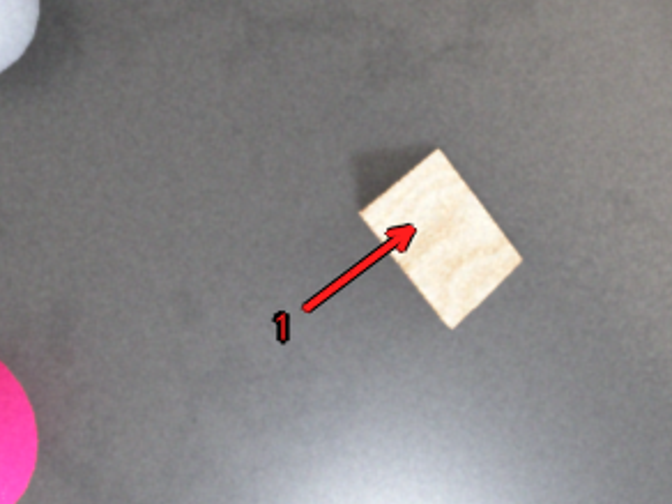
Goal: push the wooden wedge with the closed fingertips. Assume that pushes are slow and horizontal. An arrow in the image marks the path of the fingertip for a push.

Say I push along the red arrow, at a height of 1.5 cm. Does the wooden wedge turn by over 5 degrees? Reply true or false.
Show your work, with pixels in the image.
The push goes from (306, 308) to (410, 229).
In the image, it goes mostly right.
The center of mass is at (432, 245).
The push's line passes above the center of mass.
Pushing right, above the center of mass, turns it clockwise.
Answer: true
